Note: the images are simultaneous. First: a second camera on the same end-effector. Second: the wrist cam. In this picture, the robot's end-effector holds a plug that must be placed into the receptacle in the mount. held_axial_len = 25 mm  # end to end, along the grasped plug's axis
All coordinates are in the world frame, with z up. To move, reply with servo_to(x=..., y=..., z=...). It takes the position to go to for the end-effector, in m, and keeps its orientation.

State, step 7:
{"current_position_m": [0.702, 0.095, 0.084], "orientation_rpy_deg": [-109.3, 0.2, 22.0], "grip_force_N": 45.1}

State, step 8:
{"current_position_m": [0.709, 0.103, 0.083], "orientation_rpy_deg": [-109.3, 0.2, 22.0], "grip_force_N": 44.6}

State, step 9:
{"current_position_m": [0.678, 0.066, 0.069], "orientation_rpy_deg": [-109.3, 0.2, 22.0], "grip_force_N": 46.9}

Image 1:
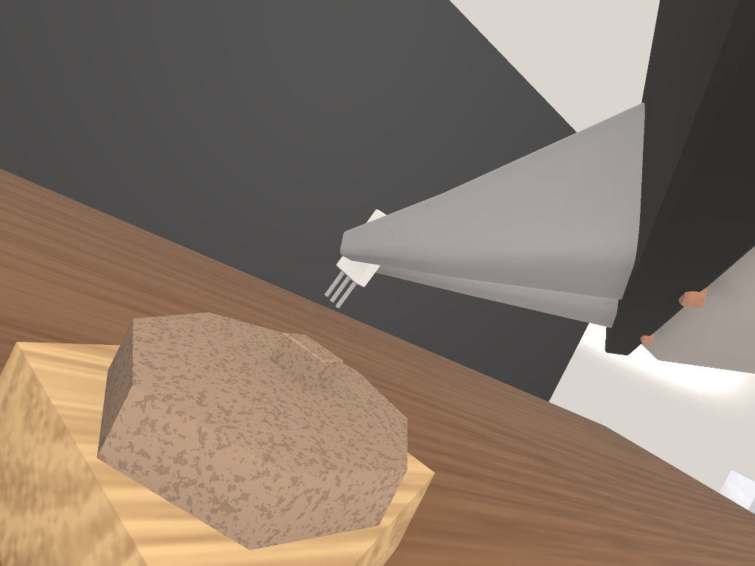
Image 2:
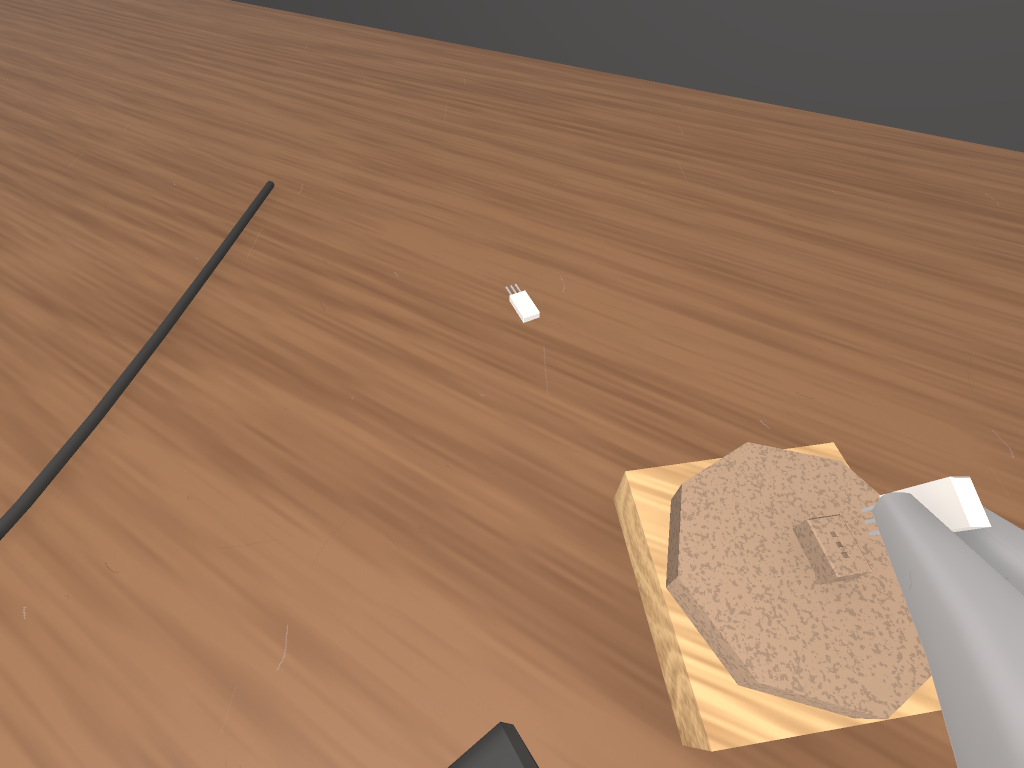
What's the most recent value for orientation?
[-109.3, 0.2, 22.0]
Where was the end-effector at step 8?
[0.709, 0.103, 0.083]
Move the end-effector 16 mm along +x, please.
servo_to(x=0.694, y=0.066, z=0.069)
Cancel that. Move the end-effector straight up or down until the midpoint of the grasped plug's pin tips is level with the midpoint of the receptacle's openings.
servo_to(x=0.678, y=0.066, z=0.057)
